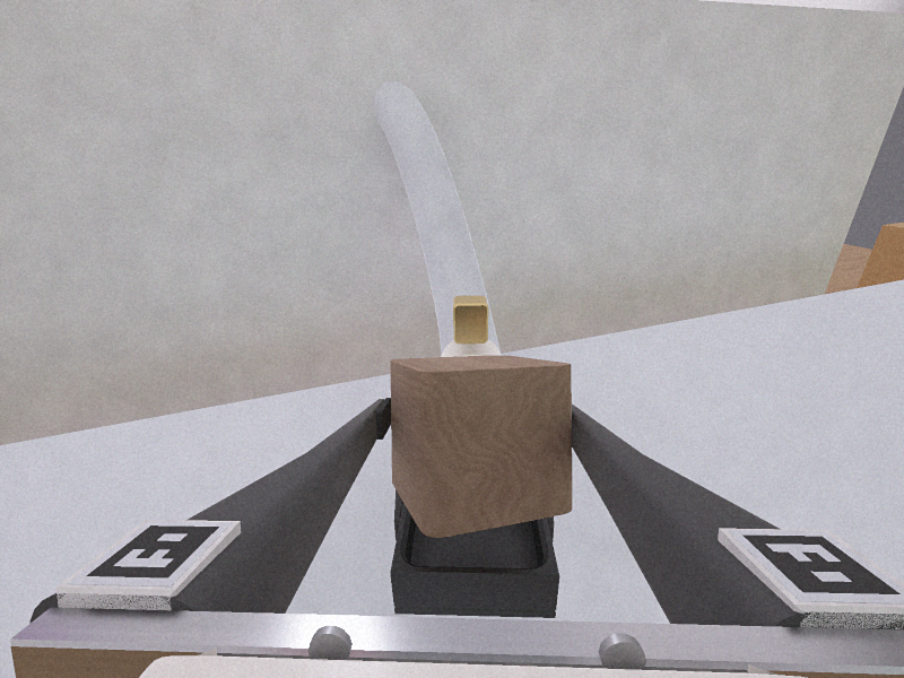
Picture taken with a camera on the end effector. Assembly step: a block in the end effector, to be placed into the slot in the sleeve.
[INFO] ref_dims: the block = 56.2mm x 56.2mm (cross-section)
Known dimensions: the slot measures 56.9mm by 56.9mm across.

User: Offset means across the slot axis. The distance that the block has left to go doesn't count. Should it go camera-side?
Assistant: No.
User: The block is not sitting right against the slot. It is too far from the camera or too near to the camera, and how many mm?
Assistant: Too near to the camera, by 19.2 mm.
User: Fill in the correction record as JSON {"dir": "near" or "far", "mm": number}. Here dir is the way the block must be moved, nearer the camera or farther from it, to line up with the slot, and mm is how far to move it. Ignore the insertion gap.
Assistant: {"dir": "far", "mm": 19.2}
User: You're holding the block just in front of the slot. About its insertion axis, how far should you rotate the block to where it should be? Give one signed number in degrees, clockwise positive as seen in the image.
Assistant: +23°
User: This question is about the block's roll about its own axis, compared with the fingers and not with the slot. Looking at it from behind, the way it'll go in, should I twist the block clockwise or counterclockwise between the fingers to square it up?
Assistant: clockwise
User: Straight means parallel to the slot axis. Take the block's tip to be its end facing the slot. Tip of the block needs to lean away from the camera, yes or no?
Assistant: Yes
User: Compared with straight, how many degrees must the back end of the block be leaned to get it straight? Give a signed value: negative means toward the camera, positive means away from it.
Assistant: -22°
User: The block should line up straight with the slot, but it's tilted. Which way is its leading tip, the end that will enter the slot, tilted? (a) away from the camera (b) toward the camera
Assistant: b
